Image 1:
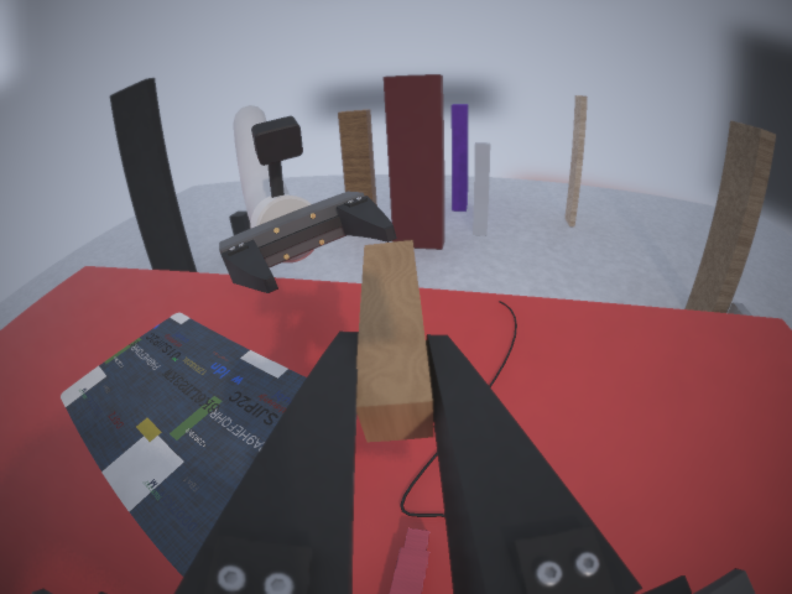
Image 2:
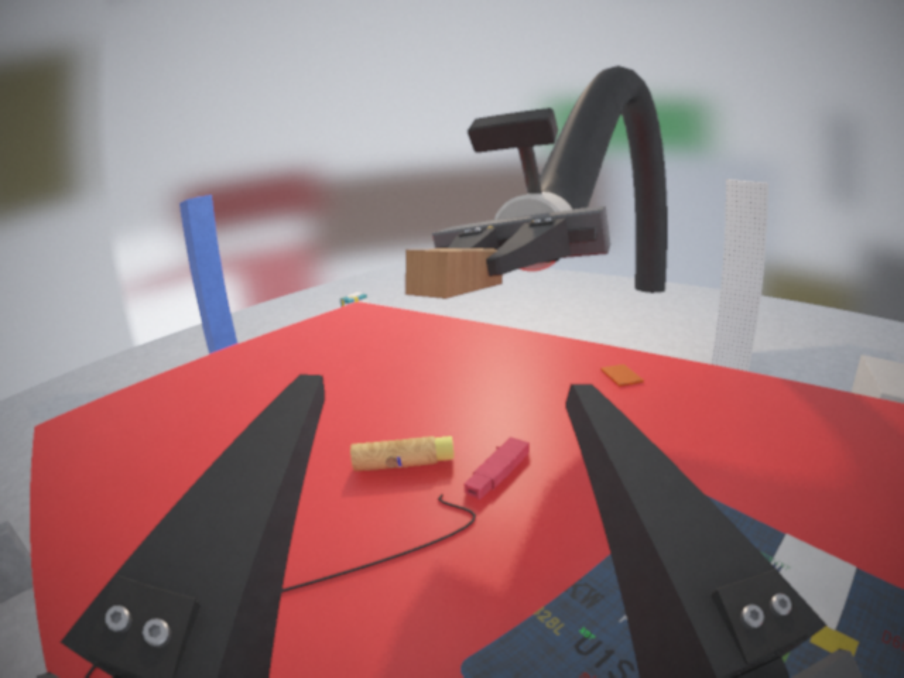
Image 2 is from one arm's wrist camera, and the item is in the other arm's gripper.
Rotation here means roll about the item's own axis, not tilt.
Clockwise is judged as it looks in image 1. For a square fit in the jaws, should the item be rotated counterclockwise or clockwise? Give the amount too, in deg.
clockwise, 10°

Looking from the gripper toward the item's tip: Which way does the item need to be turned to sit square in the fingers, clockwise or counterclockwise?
clockwise
